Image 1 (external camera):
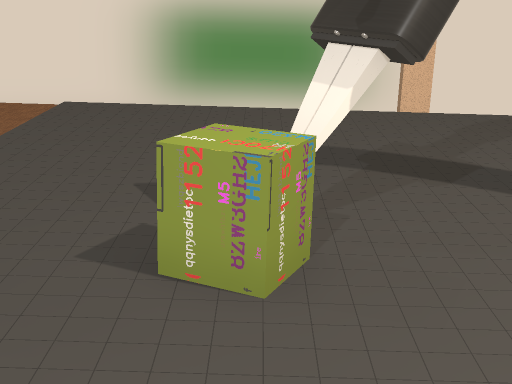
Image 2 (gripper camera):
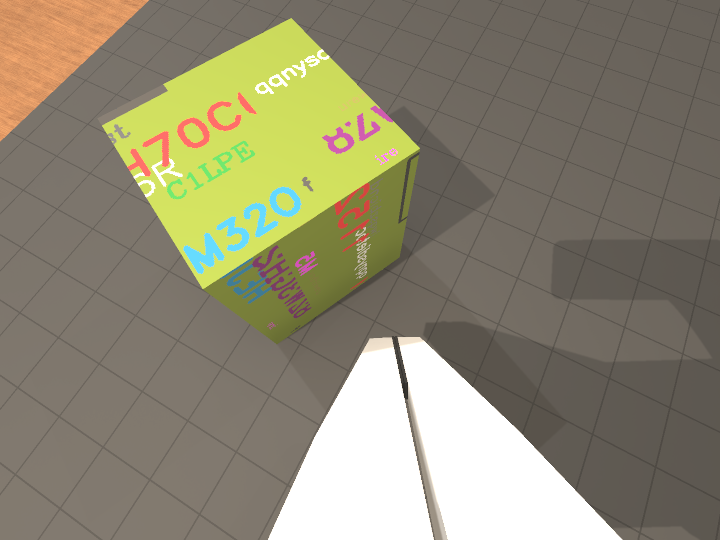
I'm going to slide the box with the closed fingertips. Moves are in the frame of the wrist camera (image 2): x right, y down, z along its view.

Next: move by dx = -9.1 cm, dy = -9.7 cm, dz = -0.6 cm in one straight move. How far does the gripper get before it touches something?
About 3.4 cm

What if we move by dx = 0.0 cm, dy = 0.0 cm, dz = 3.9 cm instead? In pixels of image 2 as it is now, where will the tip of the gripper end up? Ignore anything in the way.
[387, 327]

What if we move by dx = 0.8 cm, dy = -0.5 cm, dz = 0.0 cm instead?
[415, 328]

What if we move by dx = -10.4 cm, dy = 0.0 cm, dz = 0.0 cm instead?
[113, 343]

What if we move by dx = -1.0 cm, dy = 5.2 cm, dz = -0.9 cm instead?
[367, 497]

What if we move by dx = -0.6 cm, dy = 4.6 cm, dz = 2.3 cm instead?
[375, 439]

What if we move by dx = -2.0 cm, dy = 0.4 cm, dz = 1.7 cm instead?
[342, 345]

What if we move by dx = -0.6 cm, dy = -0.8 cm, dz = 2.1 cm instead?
[374, 315]

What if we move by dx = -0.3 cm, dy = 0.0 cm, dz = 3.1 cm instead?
[380, 329]
